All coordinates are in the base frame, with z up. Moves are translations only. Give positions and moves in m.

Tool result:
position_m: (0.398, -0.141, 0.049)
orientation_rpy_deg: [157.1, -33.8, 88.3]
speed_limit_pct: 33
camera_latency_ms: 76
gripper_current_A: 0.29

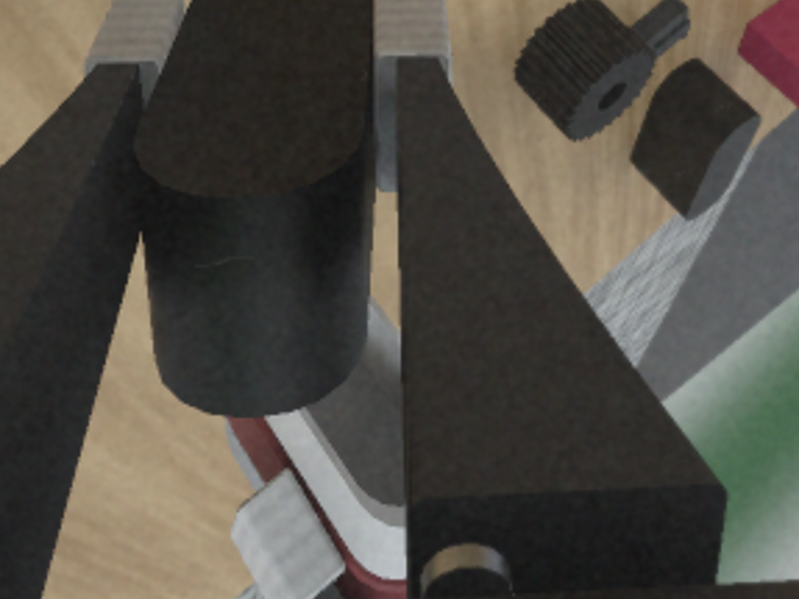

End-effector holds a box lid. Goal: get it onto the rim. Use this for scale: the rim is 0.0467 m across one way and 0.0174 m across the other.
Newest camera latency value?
76 ms
